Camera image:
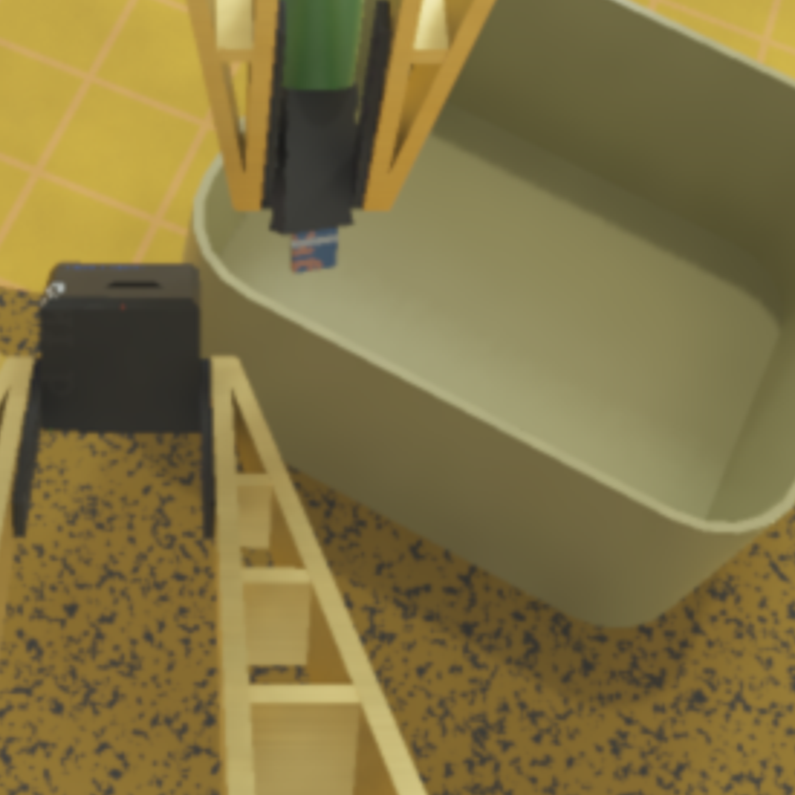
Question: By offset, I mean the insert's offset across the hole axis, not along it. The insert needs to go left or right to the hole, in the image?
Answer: Left
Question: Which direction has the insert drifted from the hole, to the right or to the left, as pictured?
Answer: It has drifted to the right.
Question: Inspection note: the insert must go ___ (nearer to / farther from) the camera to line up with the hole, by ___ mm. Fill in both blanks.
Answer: Nearer to, 4.3 mm
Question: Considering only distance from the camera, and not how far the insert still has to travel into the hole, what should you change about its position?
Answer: Move it closer to the camera
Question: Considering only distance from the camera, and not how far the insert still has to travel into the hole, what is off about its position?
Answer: It is too far from the camera
